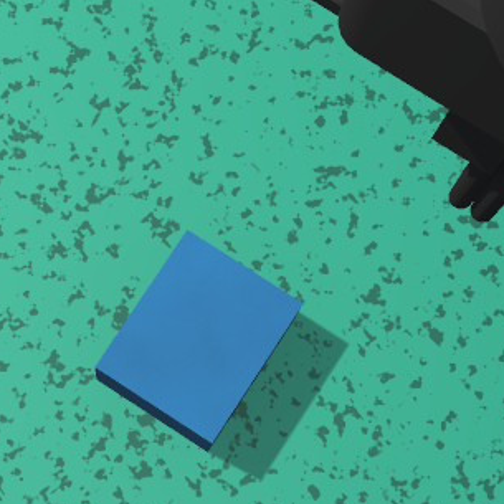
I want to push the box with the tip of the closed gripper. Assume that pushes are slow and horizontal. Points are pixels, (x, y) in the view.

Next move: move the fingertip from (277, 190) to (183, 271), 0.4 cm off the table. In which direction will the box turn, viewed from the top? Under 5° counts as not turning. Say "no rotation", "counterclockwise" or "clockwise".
counterclockwise
